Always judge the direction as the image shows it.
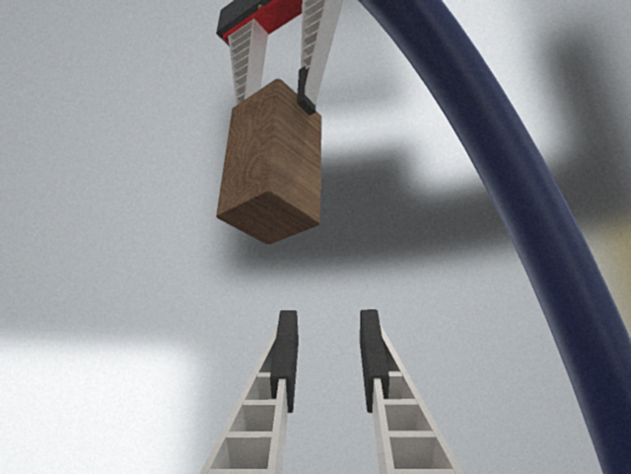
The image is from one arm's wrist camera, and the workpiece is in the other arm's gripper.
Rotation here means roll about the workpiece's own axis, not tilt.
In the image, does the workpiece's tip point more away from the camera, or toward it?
Toward
